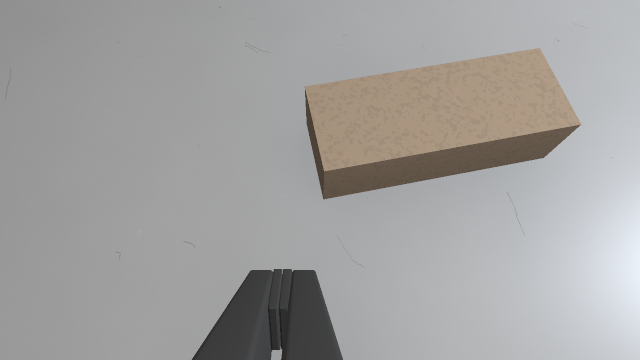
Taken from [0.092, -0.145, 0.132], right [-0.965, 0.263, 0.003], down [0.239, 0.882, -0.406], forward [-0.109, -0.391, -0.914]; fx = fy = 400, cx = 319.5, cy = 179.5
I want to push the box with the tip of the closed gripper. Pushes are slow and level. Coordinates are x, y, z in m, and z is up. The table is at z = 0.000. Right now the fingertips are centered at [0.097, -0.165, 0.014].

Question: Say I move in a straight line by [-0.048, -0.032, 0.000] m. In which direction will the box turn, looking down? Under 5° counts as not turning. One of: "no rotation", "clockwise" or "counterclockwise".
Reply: clockwise

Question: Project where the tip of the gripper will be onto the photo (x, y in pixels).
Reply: [403, 154]
